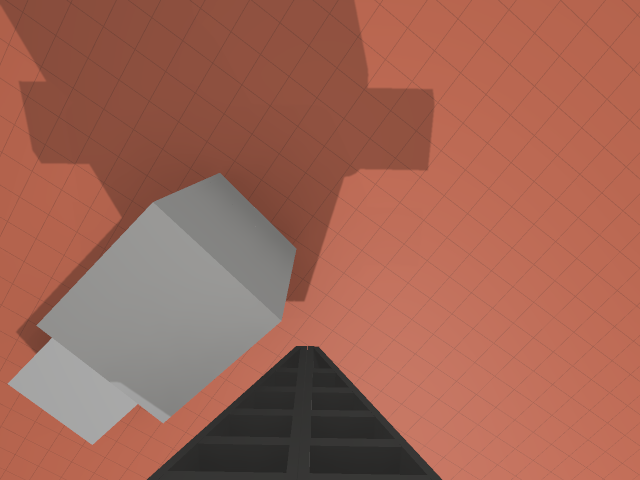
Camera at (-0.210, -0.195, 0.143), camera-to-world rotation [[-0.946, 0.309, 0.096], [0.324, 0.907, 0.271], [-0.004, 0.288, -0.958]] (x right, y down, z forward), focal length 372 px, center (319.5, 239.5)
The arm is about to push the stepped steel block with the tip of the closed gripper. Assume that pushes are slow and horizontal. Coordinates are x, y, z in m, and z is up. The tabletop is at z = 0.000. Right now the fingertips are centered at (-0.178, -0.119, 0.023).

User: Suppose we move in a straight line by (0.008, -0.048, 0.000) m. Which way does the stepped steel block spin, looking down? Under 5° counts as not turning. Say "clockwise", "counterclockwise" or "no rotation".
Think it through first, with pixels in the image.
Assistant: The push goes from (307, 358) to (239, 249).
In the image, it goes mostly up.
The center of mass is at (166, 305).
The push's line passes right of the center of mass.
Pushing up, right of the center of mass, turns it counterclockwise.
Answer: counterclockwise
